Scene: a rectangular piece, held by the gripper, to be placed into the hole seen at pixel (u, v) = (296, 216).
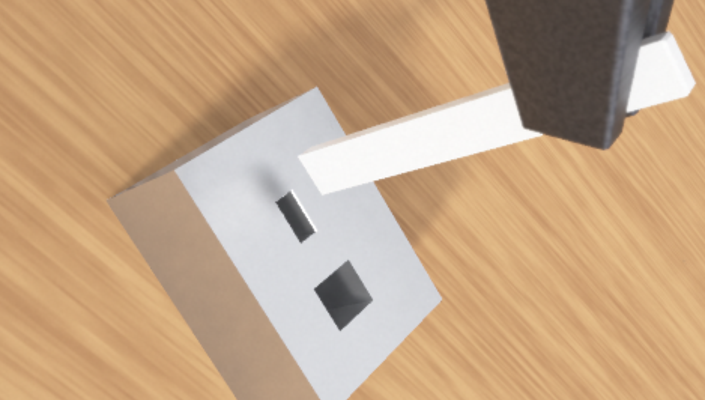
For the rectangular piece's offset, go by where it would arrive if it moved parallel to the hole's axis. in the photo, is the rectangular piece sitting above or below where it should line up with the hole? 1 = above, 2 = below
1
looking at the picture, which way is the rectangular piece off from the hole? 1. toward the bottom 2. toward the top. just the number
2
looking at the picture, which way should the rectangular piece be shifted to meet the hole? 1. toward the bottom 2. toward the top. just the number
1
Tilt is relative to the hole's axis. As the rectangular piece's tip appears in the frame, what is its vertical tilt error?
Tip tilted up
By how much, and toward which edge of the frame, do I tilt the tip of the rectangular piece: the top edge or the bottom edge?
2° toward the bottom edge
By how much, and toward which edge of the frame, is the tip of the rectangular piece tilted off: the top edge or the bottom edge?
2° toward the top edge
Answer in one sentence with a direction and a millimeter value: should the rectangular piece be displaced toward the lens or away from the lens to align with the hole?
It should be displaced 1.7 mm toward the lens.
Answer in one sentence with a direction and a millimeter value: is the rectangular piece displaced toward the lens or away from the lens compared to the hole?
It is displaced 1.7 mm away from the lens.
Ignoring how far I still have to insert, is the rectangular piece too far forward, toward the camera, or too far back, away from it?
It's too far back.
